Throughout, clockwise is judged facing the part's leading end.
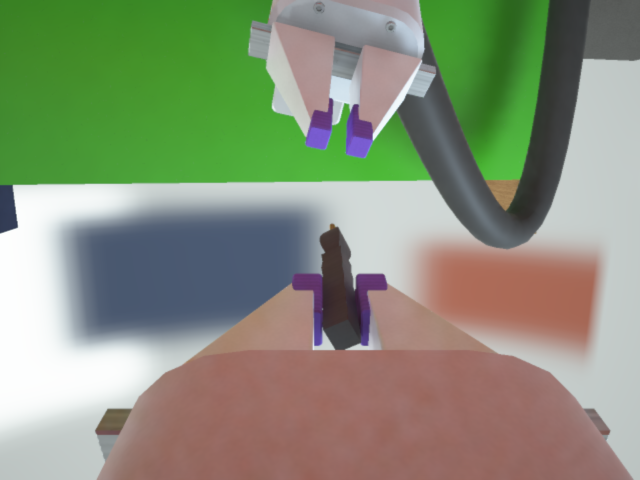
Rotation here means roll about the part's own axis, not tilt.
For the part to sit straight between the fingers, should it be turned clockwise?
no
